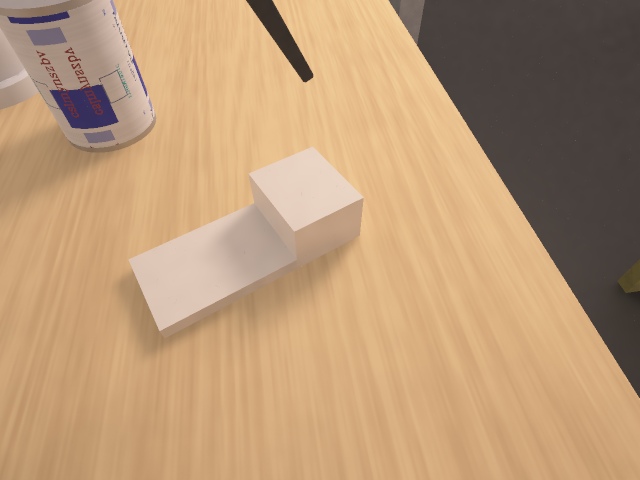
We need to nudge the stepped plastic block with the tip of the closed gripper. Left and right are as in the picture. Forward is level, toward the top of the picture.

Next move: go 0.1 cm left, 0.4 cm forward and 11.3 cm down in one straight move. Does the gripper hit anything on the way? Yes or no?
Yes
